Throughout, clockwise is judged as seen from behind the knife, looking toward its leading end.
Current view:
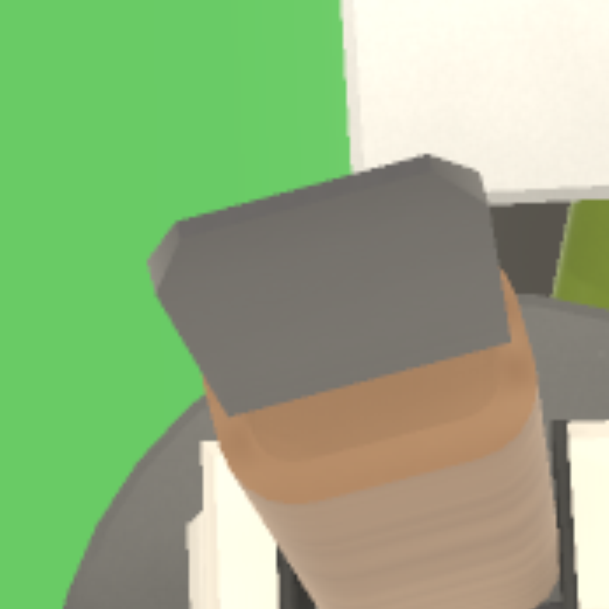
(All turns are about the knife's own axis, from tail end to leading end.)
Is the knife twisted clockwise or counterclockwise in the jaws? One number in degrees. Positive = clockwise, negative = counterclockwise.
+12
